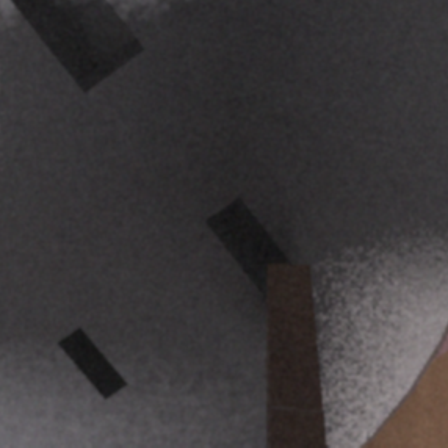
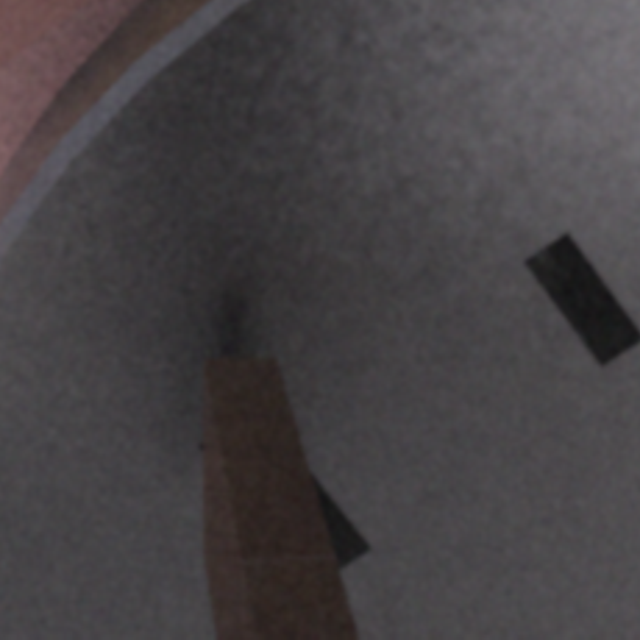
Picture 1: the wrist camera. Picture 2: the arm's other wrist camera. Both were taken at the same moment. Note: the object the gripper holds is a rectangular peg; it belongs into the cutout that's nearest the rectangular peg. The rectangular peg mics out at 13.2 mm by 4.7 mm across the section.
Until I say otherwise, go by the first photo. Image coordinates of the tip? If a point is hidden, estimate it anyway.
[287, 314]

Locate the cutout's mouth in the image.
[256, 252]

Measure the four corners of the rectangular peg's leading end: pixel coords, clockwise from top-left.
[267, 262], [309, 263], [306, 364], [265, 363]

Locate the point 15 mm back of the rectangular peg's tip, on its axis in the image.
[291, 392]

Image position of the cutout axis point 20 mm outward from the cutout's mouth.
[265, 334]

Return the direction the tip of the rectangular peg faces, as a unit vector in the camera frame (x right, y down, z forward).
[0.05, -0.31, 0.95]

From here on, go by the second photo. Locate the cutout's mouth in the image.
[285, 497]

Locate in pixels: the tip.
[238, 452]

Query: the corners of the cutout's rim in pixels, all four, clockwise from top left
[196, 445], [257, 404], [372, 549], [312, 588]

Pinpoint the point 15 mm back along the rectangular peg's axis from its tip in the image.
[262, 564]

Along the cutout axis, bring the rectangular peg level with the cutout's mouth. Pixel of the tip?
[235, 420]

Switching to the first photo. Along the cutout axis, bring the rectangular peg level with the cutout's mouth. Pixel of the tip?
[284, 297]

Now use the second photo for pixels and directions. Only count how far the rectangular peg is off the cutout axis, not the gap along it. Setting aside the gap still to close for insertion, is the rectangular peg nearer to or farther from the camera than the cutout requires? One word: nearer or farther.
nearer

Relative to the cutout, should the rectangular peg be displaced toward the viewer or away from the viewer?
Away from the viewer

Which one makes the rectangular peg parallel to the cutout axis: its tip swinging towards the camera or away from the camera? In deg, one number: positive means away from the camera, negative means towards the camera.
-4

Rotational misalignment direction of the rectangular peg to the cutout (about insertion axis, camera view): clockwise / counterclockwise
clockwise

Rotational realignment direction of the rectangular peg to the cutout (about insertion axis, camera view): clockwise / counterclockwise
counterclockwise

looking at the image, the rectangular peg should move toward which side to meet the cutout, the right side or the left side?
the right side

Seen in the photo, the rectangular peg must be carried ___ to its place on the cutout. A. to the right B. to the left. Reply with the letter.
A

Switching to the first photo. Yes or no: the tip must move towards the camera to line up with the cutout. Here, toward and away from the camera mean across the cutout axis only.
yes
